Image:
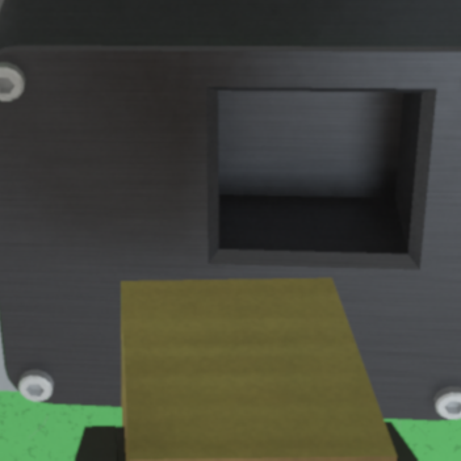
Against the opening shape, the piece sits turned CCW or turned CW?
CW
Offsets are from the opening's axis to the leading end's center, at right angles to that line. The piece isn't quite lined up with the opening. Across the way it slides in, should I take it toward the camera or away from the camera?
toward
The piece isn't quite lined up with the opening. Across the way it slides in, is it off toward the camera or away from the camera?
away
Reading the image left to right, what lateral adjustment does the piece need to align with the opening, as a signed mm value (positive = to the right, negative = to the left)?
+14.3 mm
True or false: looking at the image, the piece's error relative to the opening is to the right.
False
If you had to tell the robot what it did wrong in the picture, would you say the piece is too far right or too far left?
I'd say it's too far left.
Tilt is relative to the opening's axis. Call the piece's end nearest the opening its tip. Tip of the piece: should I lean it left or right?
Right.
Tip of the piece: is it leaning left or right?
Left.
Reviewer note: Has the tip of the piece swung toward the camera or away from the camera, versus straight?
The tip has swung 6.3° away from the camera.
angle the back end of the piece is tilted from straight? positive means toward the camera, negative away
+6.3°
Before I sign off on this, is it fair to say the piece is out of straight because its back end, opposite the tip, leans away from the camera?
No
